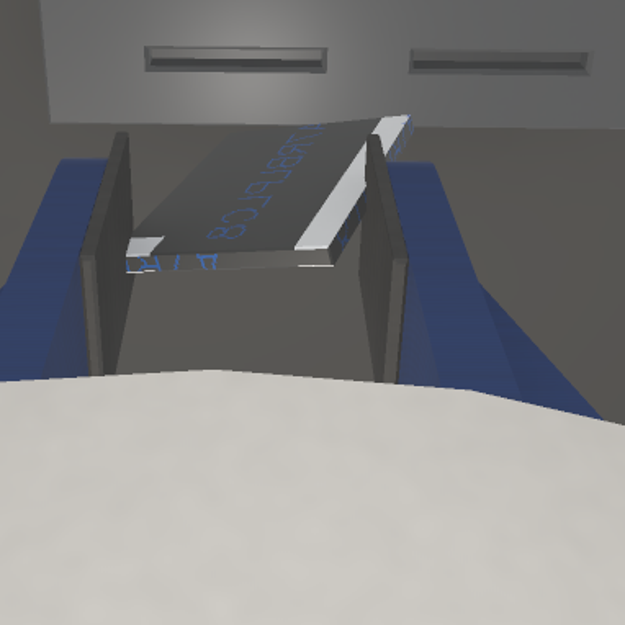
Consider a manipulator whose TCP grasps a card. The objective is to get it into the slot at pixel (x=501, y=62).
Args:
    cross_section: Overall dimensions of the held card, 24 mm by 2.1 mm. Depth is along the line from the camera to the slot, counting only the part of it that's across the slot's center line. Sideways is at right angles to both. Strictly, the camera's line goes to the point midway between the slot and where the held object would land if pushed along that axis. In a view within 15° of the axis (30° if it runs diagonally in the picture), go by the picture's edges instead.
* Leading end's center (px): (318, 131)
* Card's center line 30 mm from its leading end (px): (223, 250)
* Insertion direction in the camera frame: [0.01, -0.43, 0.90]
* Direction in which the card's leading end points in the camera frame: [0.37, -0.39, 0.84]
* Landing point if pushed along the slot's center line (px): (311, 69)
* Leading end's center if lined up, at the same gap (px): (536, 123)
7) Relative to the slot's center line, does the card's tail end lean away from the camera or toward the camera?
Toward
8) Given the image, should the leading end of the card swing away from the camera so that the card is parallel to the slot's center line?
No
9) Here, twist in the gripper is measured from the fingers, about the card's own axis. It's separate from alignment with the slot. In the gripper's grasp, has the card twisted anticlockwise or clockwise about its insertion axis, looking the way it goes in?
Anticlockwise
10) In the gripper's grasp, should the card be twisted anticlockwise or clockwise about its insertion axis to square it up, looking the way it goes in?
Clockwise
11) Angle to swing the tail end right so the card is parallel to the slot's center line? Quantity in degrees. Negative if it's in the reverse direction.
19
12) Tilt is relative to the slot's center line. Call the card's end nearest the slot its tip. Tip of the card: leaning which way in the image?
Right
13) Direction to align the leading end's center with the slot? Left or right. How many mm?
Right, 25 mm
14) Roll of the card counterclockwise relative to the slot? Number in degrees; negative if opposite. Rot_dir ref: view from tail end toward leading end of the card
16
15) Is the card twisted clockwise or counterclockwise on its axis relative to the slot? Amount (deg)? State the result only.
Counterclockwise, 16 degrees
